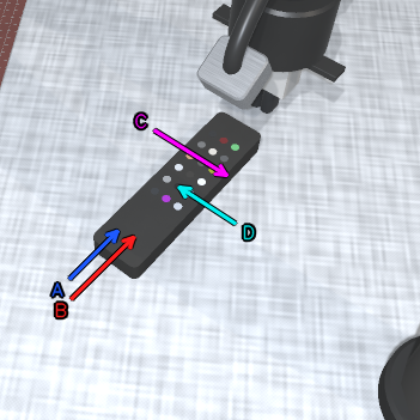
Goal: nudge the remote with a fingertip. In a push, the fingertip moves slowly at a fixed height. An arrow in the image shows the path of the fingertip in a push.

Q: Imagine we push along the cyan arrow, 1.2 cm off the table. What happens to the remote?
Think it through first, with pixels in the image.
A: The push goes from (234, 223) to (179, 187).
In the image, it goes mostly left.
The center of mass is at (180, 190).
The push's line passes through the center of mass.
Pushing left, through the center of mass, slides it with almost no turn.
Answer: It slides along with almost no turn.
